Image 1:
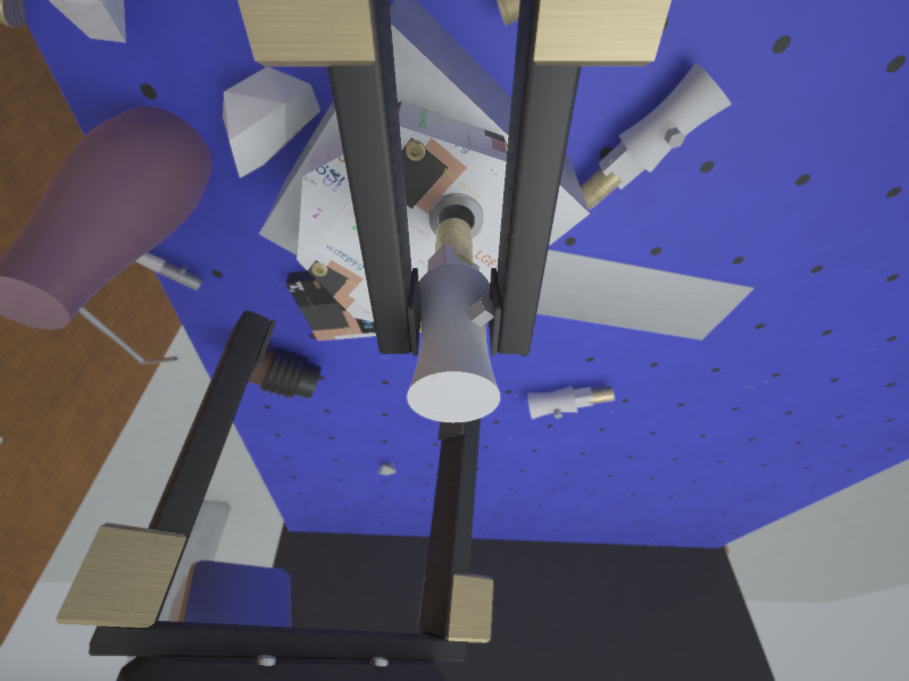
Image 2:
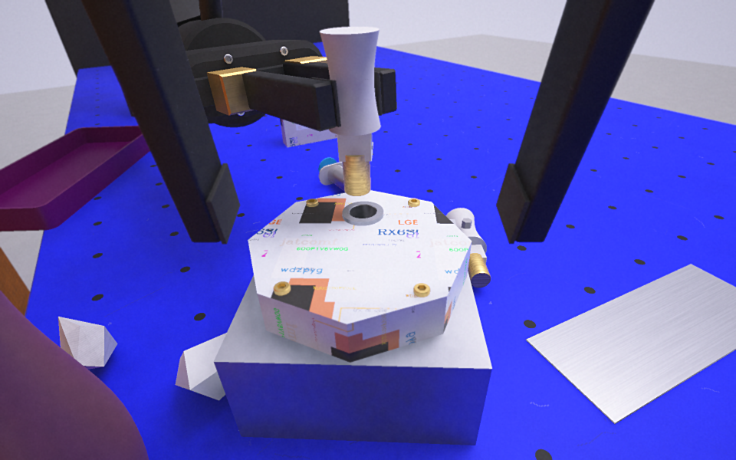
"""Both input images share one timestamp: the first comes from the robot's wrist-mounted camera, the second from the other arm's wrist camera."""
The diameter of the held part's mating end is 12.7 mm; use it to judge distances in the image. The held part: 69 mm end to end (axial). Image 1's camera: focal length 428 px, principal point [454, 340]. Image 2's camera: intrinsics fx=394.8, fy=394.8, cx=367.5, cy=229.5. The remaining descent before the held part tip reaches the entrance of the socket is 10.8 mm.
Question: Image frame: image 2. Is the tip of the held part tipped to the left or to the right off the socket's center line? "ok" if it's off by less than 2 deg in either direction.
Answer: ok
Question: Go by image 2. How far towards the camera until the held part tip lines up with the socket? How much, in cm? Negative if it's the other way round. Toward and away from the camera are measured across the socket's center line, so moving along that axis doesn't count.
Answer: +0.14
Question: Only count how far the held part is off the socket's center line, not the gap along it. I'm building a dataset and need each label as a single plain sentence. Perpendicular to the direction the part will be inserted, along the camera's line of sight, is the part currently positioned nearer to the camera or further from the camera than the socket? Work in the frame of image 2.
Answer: It is positioned further from the camera.
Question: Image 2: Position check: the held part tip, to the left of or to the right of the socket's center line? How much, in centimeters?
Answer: Left, 0.21 cm
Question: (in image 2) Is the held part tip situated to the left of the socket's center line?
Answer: Yes
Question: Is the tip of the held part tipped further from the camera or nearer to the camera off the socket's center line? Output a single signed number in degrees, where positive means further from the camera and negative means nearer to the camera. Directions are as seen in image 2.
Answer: 0
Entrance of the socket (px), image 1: [456, 220]
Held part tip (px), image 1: [453, 232]
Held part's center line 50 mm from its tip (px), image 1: [453, 340]
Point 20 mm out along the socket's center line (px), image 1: [456, 254]
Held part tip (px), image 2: [357, 190]
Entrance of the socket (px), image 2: [362, 211]
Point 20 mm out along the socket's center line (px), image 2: [361, 174]
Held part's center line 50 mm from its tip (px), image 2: [352, 82]
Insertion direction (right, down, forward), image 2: [0.03, 0.84, 0.54]
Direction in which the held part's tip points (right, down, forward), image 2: [0.03, 0.84, 0.54]
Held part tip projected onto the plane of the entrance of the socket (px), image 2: [358, 209]
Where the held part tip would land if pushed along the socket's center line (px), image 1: [453, 215]
